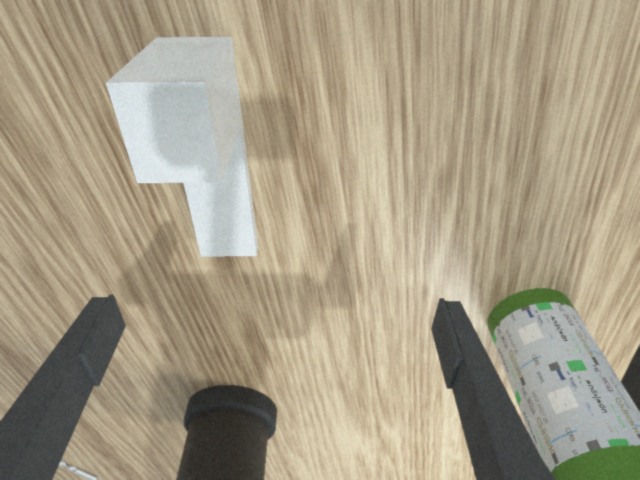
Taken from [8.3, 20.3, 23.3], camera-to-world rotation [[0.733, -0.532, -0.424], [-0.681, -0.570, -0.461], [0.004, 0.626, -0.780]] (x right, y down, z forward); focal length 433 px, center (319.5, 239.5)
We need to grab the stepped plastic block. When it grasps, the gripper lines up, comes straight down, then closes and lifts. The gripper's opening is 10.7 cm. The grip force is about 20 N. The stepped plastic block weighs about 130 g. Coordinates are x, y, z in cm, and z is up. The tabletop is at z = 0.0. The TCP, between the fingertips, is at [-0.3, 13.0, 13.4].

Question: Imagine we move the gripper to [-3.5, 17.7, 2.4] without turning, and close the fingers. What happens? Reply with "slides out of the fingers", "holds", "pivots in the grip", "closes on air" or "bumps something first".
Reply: holds

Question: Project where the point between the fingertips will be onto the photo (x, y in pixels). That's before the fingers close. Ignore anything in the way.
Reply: [186, 135]

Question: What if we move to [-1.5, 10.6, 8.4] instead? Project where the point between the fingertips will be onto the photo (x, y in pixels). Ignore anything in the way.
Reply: [305, 268]

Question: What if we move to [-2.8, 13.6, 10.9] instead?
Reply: [229, 287]
